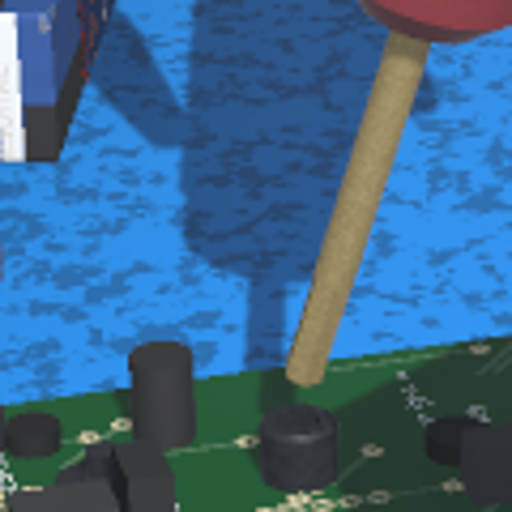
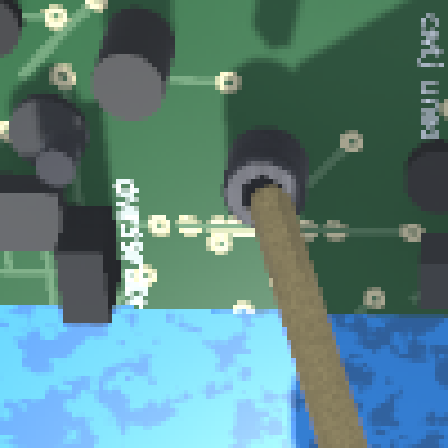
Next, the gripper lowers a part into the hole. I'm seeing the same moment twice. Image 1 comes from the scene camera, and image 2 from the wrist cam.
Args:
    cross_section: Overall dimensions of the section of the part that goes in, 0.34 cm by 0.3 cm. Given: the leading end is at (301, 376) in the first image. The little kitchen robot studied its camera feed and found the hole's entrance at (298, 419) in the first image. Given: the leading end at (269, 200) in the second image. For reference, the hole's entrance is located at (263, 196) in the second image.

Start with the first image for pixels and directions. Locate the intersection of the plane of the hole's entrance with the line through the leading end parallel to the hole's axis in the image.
(302, 411)
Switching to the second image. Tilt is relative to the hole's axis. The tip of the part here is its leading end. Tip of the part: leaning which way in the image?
Left
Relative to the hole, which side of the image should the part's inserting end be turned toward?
Right
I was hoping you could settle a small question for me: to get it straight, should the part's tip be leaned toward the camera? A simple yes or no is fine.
No
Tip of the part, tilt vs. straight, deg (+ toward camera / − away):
7°
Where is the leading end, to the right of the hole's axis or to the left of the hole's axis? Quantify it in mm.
0.5 mm right
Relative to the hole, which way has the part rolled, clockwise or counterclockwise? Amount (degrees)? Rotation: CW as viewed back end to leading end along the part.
Can't tell exactly from this view: probably between 22° clockwise and 6° counterclockwise. I'd look again from closer, or from another side.
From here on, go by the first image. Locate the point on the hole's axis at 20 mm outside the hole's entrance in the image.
(291, 200)
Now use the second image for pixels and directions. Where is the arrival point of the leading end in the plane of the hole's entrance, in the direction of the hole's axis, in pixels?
(272, 180)
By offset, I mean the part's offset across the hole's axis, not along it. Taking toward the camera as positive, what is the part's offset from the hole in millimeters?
1.6 mm
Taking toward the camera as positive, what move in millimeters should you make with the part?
-1.6 mm
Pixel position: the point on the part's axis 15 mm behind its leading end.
(308, 330)
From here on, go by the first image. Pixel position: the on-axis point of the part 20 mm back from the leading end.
(366, 175)
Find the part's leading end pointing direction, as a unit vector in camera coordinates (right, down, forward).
[-0.26, 0.85, 0.46]
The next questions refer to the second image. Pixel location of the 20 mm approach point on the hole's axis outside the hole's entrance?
(242, 334)
